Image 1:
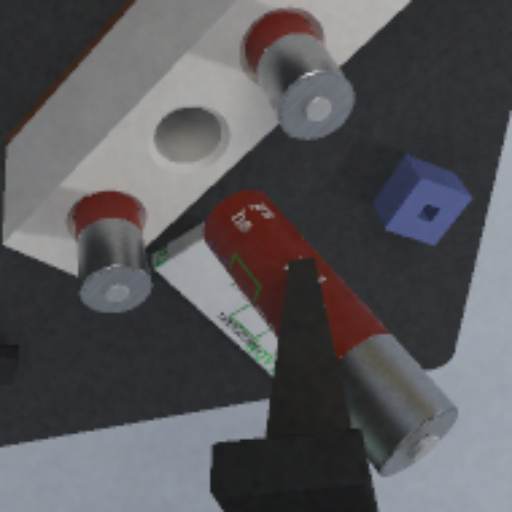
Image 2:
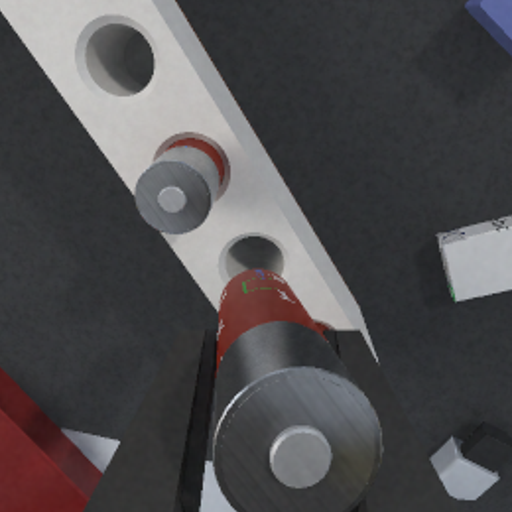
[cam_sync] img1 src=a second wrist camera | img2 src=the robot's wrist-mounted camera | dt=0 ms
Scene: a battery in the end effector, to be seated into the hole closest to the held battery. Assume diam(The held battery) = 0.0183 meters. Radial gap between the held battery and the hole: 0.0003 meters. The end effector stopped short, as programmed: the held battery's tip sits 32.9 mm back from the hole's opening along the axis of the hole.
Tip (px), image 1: (235, 219)
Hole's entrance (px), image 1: (189, 140)
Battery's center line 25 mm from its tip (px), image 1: (294, 290)
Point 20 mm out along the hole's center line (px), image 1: (203, 186)
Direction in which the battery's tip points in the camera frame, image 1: [-0.53, -0.60, 0.60]
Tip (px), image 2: (257, 305)
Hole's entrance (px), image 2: (254, 266)
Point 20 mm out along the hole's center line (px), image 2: (252, 297)
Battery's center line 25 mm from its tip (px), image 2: (266, 337)
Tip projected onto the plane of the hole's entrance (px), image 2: (260, 252)
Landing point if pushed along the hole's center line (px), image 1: (208, 139)
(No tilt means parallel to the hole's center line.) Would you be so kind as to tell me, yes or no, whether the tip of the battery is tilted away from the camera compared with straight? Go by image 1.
No
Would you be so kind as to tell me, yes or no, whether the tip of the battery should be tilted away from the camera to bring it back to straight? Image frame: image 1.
Yes
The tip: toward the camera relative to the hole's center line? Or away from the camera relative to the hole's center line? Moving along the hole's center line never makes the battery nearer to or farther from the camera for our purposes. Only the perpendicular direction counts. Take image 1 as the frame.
Away
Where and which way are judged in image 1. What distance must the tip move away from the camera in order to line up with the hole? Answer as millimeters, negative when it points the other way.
-2
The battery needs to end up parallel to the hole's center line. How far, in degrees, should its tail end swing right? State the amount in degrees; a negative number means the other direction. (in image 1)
-16
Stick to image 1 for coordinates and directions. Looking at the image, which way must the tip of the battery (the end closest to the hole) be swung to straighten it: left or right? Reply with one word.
right
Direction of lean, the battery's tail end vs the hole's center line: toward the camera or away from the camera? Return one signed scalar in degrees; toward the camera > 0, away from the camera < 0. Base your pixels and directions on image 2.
16
